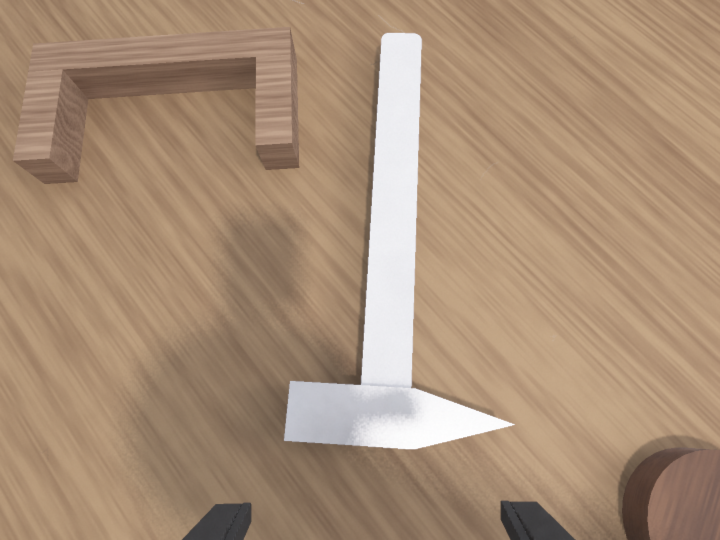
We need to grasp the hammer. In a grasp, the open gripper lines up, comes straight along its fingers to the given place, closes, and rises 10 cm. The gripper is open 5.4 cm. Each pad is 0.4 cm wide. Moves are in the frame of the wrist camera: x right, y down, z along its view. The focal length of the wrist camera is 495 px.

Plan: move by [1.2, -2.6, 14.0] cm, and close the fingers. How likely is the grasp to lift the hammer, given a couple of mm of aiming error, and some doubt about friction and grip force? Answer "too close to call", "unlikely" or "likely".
too close to call

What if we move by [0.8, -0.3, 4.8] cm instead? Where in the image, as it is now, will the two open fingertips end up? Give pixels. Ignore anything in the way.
[311, 427] and [483, 425]

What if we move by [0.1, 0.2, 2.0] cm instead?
[270, 482] and [480, 480]
